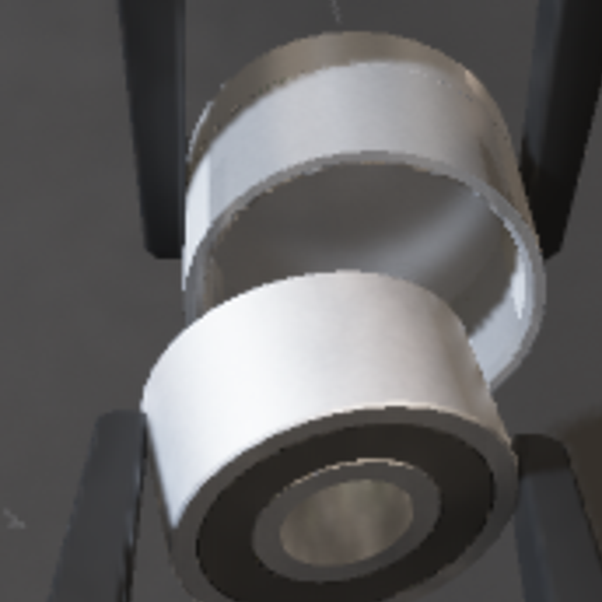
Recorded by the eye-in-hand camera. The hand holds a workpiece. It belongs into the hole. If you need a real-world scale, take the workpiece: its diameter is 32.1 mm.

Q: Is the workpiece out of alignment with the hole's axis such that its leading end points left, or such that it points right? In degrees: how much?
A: Left, 10 degrees

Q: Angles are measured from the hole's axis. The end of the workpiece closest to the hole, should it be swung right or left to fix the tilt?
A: It should be swung right.

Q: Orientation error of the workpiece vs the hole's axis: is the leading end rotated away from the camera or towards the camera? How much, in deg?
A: Towards, 11 degrees

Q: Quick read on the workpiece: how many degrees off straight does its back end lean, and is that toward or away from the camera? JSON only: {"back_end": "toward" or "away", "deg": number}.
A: {"back_end": "away", "deg": 11}

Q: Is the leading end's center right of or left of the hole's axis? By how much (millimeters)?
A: Left, 6.4 mm

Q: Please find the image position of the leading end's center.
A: [307, 391]

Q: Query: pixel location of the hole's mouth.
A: [364, 303]

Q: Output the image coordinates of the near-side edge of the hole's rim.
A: [353, 169]

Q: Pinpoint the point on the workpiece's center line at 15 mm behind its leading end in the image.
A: [345, 519]

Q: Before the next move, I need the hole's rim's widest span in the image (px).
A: 323 px

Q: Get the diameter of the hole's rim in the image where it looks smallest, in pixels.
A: 255 px

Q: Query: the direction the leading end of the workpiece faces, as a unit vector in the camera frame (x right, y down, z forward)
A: [-0.19, -0.64, 0.74]

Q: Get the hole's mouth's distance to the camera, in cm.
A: 17.9 cm

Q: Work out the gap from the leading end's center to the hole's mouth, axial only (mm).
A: 13.0 mm

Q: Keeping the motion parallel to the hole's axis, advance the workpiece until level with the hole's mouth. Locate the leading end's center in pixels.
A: [301, 307]

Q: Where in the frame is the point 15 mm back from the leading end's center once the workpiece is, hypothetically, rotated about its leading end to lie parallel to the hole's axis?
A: [315, 503]

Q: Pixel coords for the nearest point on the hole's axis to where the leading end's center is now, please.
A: [374, 386]
